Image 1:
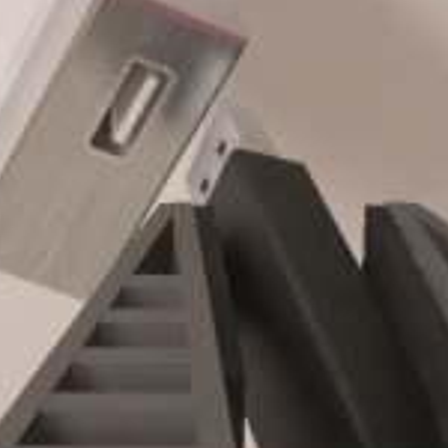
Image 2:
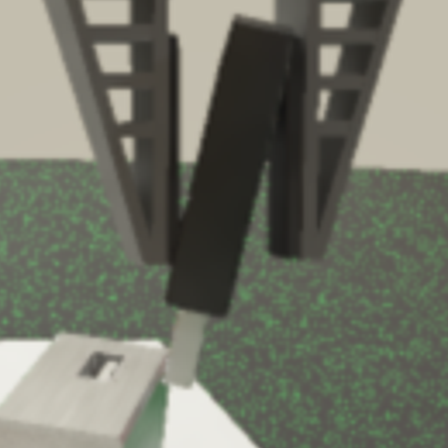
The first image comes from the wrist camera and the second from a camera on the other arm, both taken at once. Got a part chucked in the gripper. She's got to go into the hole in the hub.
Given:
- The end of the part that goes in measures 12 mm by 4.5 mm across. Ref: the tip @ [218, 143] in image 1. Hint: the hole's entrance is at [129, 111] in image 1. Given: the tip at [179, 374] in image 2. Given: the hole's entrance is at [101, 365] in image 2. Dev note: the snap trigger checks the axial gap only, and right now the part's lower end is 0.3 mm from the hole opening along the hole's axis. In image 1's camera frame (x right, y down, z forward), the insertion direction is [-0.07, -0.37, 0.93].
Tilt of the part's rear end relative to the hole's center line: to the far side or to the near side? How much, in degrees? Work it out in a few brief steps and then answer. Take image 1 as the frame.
If it were straight, the part would be seen about 33° from end-on
It's seen about 37° from end-on
Its rear end leans 37 - 33 = 4° to the far side, so its tip points to the near side
Answer: 4° to the far side

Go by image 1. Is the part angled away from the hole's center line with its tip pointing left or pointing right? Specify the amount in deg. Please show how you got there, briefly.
Tip at [218, 143]
30 mm back along its center line: [293, 315]
If it were straight, that would be at [263, 307]
The difference has a component of 28.5 px right
At about 10.24 px/mm, that's 28.5 / 10.24 = 2.8 mm
Its rear end leans asin(2.8 / 30) = 5° that way, so its tip points left
Answer: 5° left

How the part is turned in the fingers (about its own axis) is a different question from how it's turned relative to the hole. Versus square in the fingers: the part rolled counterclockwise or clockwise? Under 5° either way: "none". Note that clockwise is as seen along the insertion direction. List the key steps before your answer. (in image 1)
Across its tip, its midline runs from [201, 139] to [234, 147]
Square in the fingers, that would run from [200, 145] to [236, 142]
So it's rolled about 21° clockwise
Answer: Clockwise

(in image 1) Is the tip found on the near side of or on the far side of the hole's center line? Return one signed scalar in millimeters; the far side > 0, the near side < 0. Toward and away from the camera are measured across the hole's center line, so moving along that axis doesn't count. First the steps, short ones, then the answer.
Image 1: tip at [218, 143], hole at [129, 111]
Image 2: tip at [179, 374], hole at [101, 365]
Let g be the gap along the axis, d the offset away from image 1's camera, and s the offset to the right in image 1
s ≈ 9.7 mm
In image 1 it looks 5.5 mm out along the axis: 0.5 g + 0.86 d - 0.06 s = 5.5
In image 2 it looks -0.2 mm out along the axis: 0.95 g - 0.29 d + 0.15 s = -0.2
Solving: g = 0.4 mm, d = 6.9 mm
Answer: 6.9
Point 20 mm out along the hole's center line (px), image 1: [143, 208]
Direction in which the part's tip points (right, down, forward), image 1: [-0.17, -0.40, 0.90]
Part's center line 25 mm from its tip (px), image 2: [216, 216]
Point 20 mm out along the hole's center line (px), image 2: [113, 237]
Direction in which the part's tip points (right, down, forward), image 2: [-0.22, 0.88, 0.41]
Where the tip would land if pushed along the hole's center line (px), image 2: [178, 376]
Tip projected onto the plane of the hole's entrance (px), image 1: [218, 142]
